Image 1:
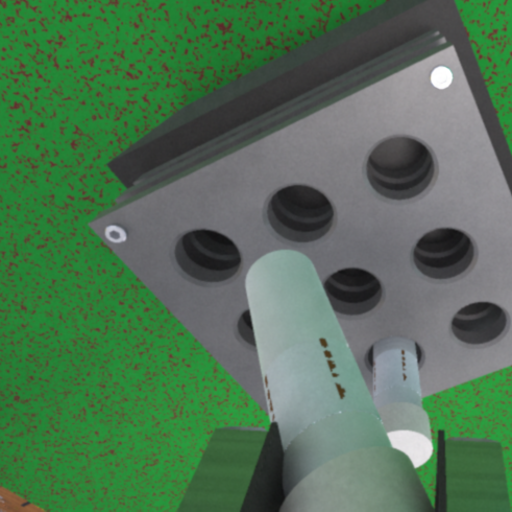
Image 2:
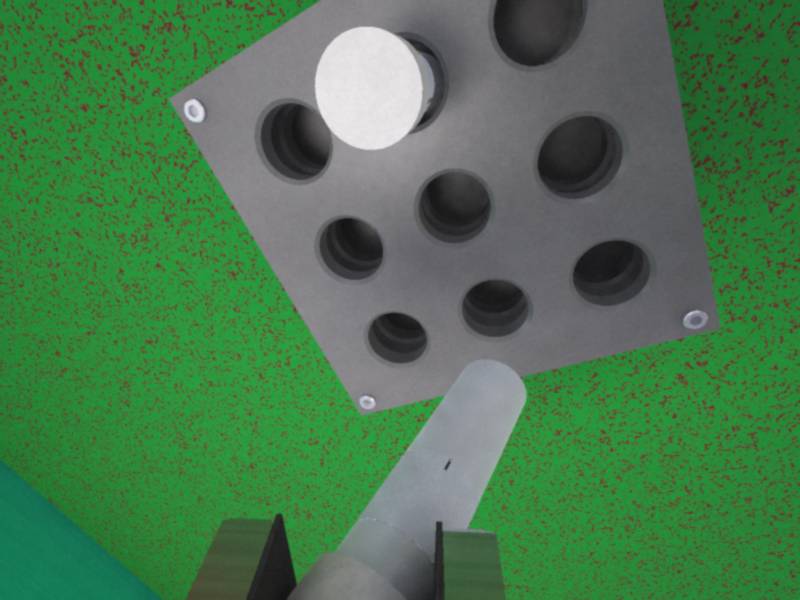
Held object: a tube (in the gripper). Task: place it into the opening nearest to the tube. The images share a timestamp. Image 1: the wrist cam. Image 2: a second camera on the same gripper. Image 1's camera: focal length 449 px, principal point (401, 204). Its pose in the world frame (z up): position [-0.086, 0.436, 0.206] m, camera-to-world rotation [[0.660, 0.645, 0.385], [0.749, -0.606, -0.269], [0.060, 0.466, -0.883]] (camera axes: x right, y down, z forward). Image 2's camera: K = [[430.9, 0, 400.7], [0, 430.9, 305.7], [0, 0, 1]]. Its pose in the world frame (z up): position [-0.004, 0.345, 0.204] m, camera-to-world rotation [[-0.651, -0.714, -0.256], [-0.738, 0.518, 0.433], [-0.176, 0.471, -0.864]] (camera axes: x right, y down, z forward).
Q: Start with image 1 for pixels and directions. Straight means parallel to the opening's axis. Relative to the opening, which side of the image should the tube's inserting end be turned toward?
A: Right

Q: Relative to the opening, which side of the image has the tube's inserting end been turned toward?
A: Left

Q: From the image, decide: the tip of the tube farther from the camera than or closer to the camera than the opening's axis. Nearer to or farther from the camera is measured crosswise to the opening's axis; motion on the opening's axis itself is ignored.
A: closer

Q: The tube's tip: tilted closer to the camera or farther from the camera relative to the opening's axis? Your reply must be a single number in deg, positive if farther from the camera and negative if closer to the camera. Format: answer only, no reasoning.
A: 8

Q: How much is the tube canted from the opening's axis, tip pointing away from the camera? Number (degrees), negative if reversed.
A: 8
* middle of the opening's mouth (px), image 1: (300, 216)
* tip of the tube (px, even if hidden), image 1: (280, 277)
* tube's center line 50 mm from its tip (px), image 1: (347, 492)
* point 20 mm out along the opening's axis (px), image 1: (288, 257)
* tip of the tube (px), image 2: (494, 385)
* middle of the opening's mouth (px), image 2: (494, 311)
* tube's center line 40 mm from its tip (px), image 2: (407, 534)
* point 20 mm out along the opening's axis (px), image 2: (495, 351)
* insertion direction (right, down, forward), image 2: [0.18, -0.47, 0.86]
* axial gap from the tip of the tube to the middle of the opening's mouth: 30.6 mm
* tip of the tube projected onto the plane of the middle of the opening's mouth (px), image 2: (493, 317)
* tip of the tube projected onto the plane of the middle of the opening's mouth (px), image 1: (300, 210)

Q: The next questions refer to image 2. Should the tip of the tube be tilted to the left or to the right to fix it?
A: The tip should be tilted to the left.
